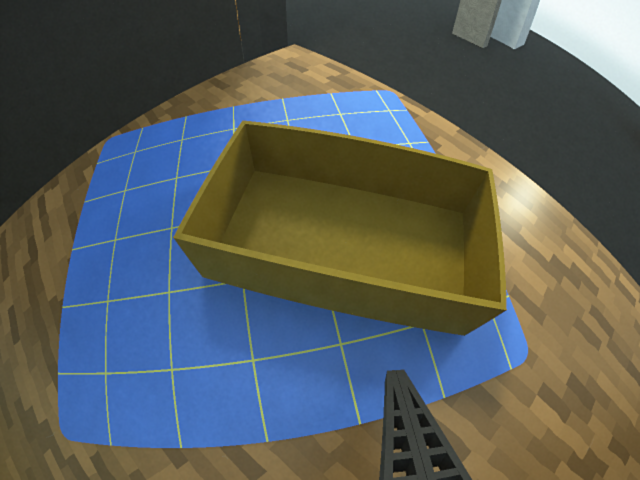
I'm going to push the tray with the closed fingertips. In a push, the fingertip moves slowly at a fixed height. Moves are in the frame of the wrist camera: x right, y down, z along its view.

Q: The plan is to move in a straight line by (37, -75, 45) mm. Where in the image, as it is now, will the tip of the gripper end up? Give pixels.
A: (436, 229)

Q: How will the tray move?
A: It slides, and turns counterclockwise by about 25° (seen from above).

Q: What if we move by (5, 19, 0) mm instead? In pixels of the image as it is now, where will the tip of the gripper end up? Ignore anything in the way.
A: (401, 405)
